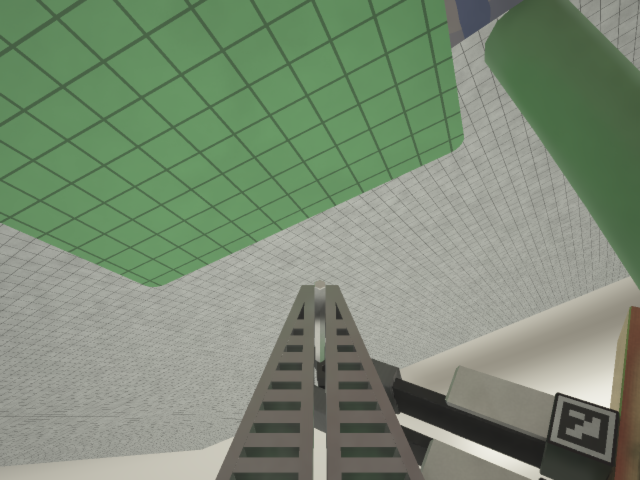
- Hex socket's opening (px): (326, 368)
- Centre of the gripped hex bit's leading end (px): (320, 357)
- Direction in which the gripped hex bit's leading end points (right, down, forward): [0.00, 0.70, 0.71]
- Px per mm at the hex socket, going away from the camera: 2.4
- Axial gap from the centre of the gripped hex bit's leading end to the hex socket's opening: 9.1 mm
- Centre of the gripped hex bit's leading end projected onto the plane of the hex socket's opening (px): (322, 371)
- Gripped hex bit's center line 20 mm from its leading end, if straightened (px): (314, 324)

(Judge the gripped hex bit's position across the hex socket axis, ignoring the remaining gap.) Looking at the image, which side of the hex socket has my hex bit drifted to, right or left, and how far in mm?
Left, 1.9 mm

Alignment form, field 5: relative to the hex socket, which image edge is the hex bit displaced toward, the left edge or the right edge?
Left edge

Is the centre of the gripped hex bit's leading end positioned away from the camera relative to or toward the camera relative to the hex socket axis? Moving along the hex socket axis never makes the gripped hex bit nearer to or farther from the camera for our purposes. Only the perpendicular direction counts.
Toward

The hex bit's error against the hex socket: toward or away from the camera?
Toward

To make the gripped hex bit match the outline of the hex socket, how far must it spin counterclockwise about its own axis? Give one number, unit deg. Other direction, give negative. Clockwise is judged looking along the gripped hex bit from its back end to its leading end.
-2

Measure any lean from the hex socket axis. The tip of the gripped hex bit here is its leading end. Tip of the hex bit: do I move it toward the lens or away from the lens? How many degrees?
Toward the lens, 3°
